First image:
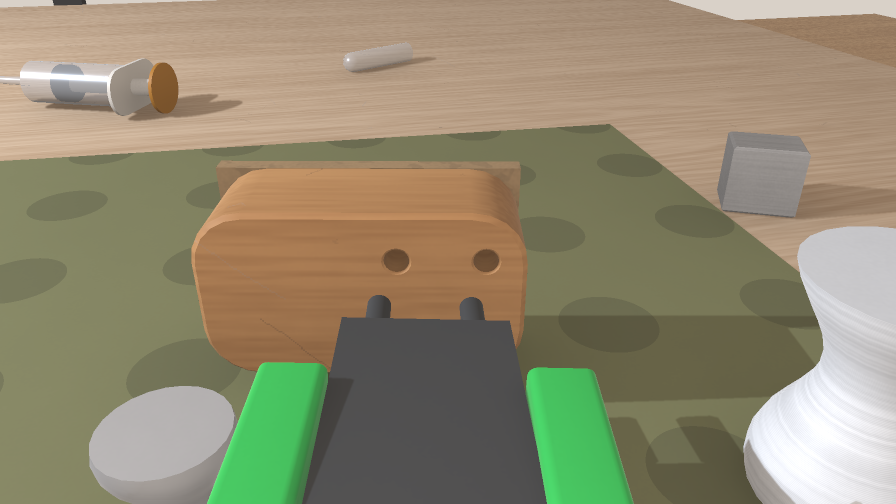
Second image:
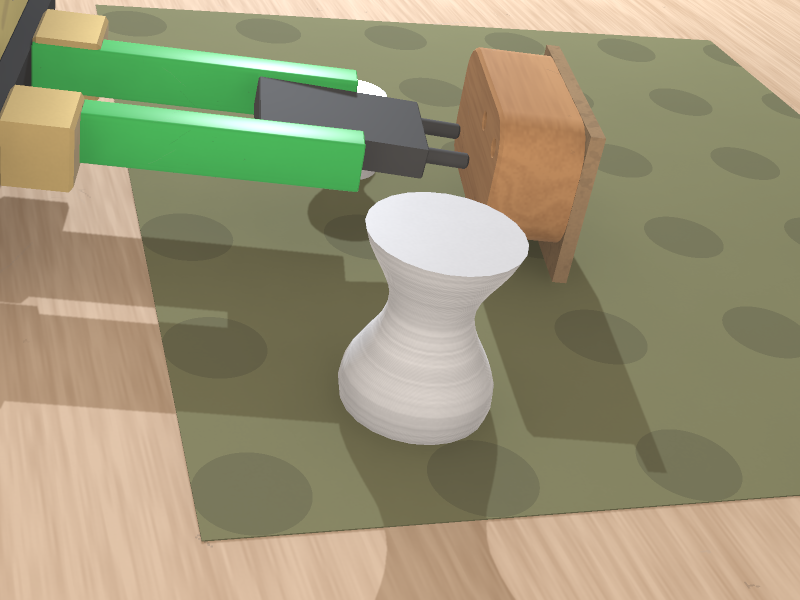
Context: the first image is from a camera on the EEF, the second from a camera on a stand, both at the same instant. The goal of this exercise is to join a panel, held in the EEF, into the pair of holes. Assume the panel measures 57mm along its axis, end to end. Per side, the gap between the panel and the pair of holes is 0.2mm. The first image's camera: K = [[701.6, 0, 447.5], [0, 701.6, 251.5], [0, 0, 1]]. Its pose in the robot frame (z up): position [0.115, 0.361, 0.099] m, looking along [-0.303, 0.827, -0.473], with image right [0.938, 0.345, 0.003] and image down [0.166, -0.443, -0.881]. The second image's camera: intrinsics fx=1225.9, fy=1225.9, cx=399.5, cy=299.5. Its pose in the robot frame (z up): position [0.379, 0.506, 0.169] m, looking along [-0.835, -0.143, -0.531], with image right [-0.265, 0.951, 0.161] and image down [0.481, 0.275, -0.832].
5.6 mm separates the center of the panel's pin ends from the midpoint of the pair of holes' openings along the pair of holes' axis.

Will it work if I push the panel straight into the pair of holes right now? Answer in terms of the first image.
No. Tilt the panel's tail end 3.5 degrees away from the camera, pivoting on its tip. Twist it 2.3 degrees counterclockwise, as seen from its tail end. Move the panel 2.7 mm right and 6.0 mm towards the camera. Then push it straight in.
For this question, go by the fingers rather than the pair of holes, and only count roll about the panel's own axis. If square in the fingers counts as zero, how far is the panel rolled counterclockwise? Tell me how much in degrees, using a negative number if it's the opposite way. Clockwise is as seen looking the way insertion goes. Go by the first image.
-1.0
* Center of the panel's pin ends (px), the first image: (425, 304)
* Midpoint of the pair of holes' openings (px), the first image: (441, 261)
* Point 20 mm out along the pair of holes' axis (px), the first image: (440, 321)
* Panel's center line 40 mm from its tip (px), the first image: (425, 451)
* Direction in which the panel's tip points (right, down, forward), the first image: [-0.03, -0.42, 0.91]
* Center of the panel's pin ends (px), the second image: (463, 146)
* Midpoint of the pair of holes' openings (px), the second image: (488, 133)
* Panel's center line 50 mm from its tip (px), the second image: (282, 117)
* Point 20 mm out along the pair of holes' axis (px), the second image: (416, 125)
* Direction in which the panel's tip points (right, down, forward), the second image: [0.97, 0.12, 0.21]
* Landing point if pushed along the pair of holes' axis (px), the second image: (483, 148)
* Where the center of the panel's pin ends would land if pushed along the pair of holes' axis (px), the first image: (426, 288)
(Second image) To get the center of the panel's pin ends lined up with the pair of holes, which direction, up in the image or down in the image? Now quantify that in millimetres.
Up, 4.2 mm
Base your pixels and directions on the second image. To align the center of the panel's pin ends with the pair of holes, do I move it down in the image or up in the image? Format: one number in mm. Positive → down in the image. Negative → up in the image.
-4.2
